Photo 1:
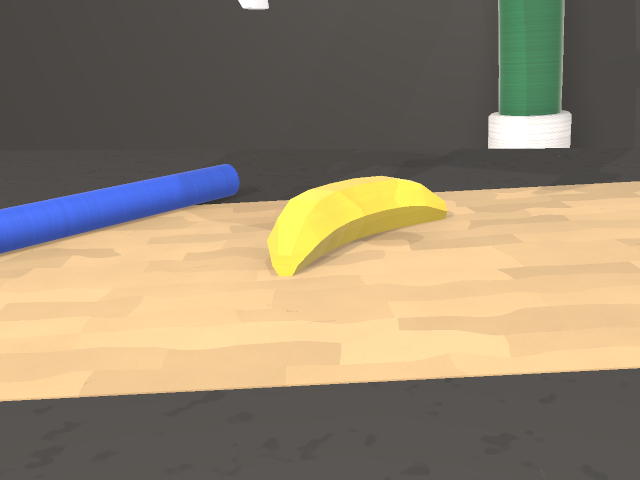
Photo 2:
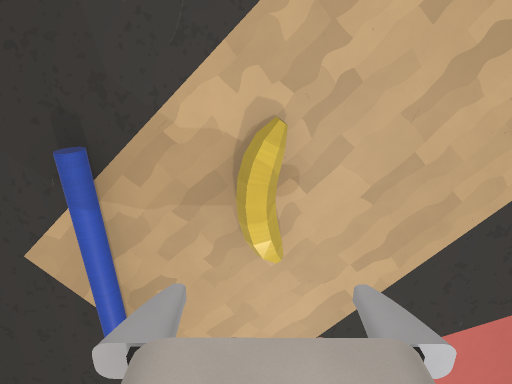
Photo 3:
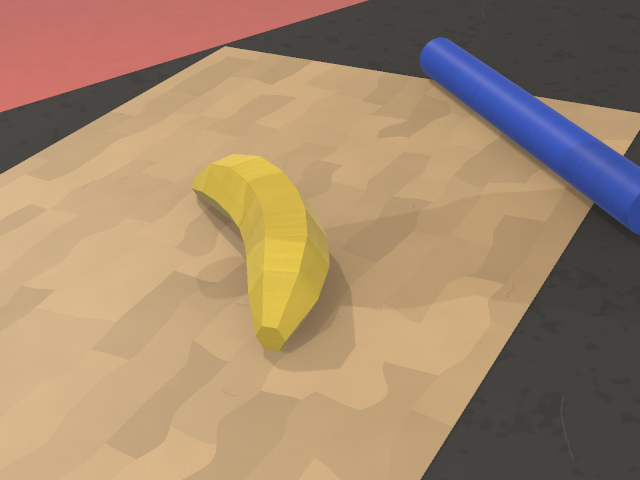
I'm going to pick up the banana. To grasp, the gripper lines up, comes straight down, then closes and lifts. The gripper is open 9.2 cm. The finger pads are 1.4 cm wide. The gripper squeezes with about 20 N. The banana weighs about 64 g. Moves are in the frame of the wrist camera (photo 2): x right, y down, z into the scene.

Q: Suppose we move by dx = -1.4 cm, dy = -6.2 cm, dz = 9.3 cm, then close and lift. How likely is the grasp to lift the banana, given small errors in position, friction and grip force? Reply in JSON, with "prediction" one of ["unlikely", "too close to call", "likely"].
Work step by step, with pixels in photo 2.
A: Open fingertips: (192, 184) and (303, 185)
Their height above the table: 0.8 cm
Way in: clear.
The fingers overlap it by 2.0 cm from their tips.
Width at the pads: 3.2 cm
Once gripped, the pads press on it head-on.
Weight: about 64 g
Center of mass: (261, 199), 1.4 cm horizontally from the middle of where it's gripped
The pads can hold that.
Answer: {"prediction": "likely"}

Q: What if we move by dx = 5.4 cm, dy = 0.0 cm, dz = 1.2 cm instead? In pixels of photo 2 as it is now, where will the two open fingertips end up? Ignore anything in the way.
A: (282, 286) and (439, 287)

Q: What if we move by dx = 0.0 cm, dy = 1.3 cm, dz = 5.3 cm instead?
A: (201, 288) and (331, 288)

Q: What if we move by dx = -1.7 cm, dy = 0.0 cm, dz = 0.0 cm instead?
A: (154, 293) and (321, 293)
